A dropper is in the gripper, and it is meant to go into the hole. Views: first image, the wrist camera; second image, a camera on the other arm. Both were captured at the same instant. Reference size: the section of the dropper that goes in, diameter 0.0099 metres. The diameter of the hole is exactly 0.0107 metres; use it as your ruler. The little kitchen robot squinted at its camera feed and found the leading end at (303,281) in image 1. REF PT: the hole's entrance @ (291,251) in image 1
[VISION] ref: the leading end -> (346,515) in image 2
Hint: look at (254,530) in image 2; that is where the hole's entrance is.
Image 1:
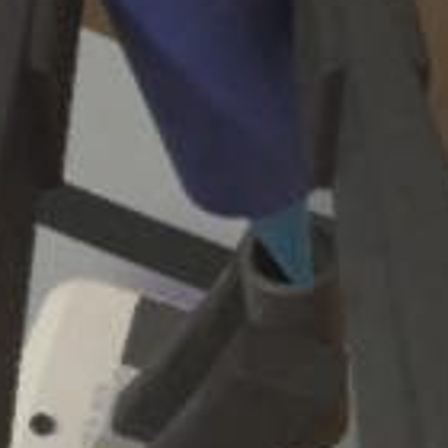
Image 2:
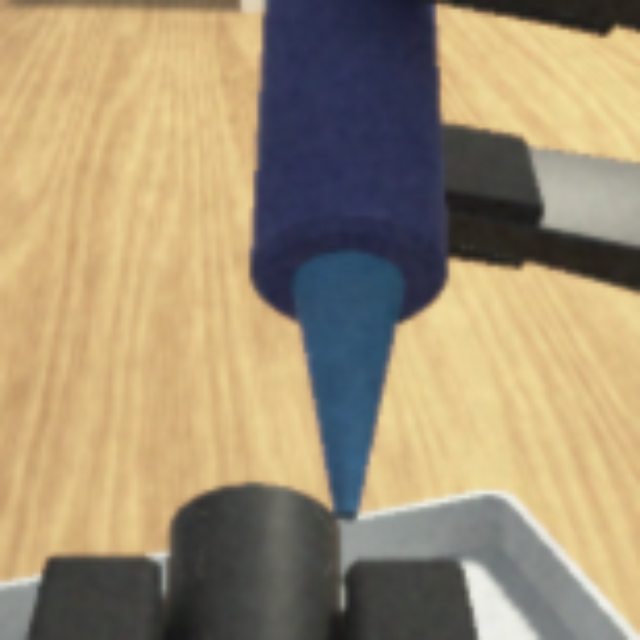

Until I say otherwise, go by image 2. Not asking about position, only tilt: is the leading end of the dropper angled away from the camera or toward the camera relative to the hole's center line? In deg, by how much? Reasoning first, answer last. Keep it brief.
Leading end at (346,515)
50 mm back along its center line: (349,56)
If it were straight, that would be at (331,113)
The difference has a component of 61.1 px toward the camera
At about 7.75 px/mm, that's 61.1 / 7.75 = 7.9 mm
Its back end leans asin(7.9 / 50) = 9° that way, so its leading end points away from the camera
So: Away, 9°

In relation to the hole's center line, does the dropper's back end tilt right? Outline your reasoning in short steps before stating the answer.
Leading end at (346,515)
50 mm back along its center line: (349,56)
If it were straight, that would be at (331,113)
The difference has a component of 17.7 px right
At about 9.99 px/mm, that's 17.7 / 9.99 = 1.8 mm
Its back end leans asin(1.8 / 50) = 2° that way, so its leading end points left
So: Yes

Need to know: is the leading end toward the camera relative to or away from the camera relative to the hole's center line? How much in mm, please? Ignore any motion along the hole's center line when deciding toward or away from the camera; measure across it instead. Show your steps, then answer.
Image 2: leading end at (346,515), hole at (254,530)
Image 1: leading end at (303,281), hole at (291,251)
Let g be the gap along the axis, d the offset away from image 2's camera, and s the offset to the right in image 2
s ≈ 7.2 mm
In image 2 it looks 1.2 mm out along the axis: 0.82 g - 0.57 d + 0.02 s = 1.2
In image 1 it looks 1.1 mm across the axis (right is positive): 0.98 d - 0.22 s = 1.1
Solving: g = 3.2 mm, d = 2.7 mm
So: Away, 2.7 mm
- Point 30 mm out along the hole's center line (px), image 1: (275,83)
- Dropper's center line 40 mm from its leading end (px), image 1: (216,46)
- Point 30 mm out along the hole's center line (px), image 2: (258,254)
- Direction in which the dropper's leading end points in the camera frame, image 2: [-0.04, 0.88, -0.47]
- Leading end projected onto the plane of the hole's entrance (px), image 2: (347,549)
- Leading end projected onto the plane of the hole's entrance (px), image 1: (305,297)

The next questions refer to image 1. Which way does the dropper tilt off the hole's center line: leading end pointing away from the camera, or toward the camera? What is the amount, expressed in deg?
0°
